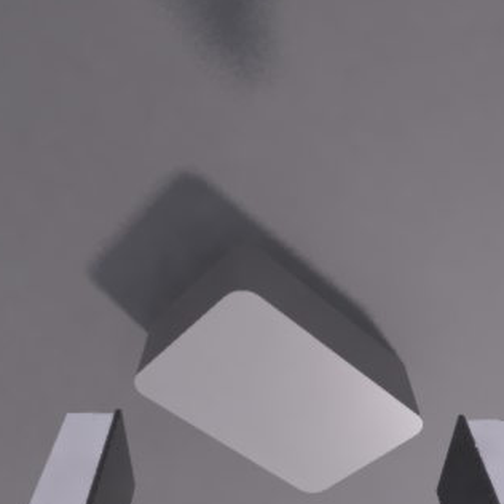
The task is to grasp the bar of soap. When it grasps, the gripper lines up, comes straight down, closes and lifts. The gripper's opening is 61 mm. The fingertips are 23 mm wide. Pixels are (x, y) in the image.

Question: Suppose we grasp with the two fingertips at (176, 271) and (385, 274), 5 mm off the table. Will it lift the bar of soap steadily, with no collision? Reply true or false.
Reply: false
